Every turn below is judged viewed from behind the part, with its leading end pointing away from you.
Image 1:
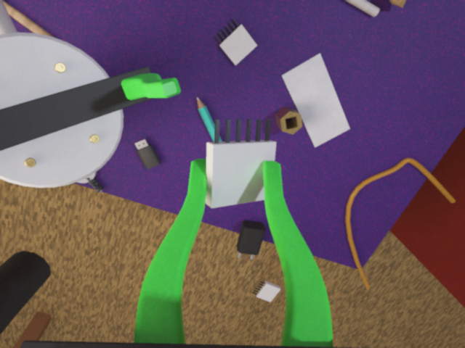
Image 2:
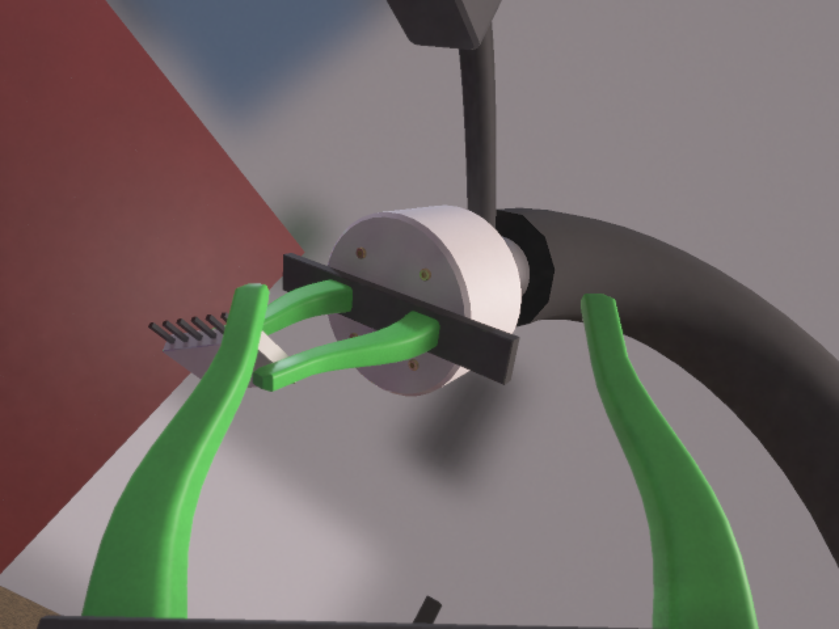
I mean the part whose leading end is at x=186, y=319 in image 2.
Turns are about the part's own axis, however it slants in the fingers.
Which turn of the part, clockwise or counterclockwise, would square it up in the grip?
counterclockwise
